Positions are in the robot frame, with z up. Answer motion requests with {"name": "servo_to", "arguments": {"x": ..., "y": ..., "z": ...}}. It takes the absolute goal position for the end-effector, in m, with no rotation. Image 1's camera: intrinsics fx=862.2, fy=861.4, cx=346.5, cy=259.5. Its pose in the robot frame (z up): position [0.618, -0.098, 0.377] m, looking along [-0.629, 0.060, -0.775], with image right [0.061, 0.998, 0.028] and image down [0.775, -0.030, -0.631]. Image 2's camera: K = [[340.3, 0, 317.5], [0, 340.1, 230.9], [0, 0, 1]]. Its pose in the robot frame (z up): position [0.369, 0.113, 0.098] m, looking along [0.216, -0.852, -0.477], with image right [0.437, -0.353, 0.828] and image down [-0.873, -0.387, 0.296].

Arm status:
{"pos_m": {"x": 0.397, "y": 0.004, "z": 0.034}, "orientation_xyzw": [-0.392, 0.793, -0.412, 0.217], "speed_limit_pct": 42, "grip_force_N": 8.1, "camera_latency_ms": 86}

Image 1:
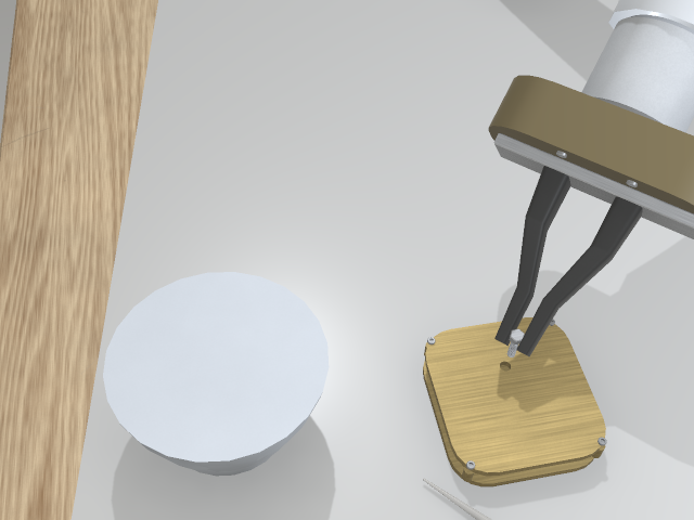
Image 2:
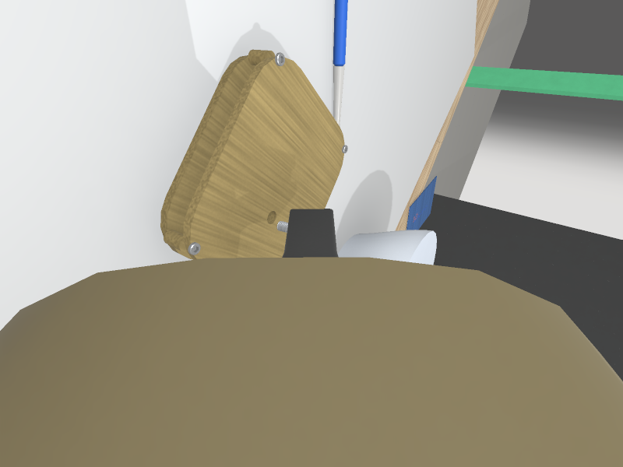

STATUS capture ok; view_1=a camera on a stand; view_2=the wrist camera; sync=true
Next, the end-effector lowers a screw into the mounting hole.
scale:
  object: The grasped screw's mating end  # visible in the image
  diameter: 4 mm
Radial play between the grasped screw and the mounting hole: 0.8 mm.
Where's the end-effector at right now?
{"x": 0.397, "y": 0.004, "z": 0.034}
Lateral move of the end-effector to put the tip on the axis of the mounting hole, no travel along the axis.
{"name": "servo_to", "arguments": {"x": 0.400, "y": 0.002, "z": 0.034}}
